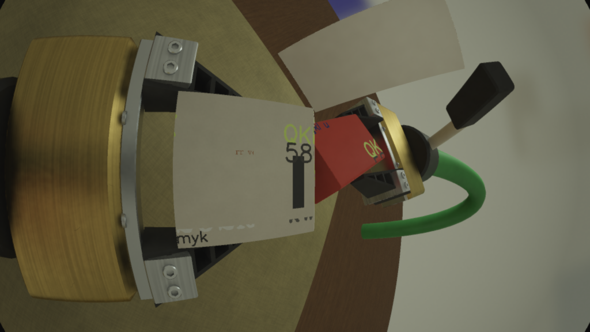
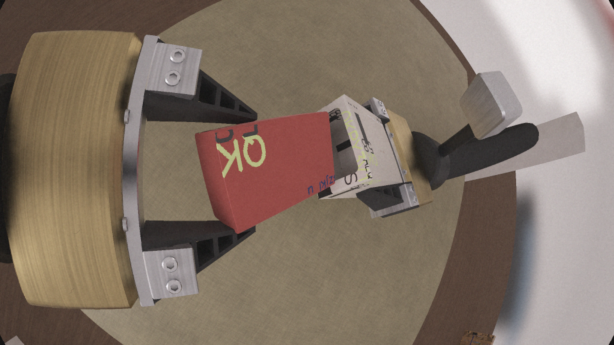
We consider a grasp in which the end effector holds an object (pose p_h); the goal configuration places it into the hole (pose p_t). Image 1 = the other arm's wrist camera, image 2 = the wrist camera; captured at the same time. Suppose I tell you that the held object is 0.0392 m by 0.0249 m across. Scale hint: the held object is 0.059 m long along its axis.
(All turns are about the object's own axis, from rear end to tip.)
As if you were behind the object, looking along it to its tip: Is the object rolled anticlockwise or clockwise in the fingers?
clockwise

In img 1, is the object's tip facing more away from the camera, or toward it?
toward

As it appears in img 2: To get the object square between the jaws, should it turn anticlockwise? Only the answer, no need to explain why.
yes

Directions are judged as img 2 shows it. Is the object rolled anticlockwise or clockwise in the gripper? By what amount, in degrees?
clockwise, 7 degrees

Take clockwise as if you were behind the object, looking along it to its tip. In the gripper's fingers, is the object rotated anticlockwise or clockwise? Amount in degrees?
clockwise, 7 degrees
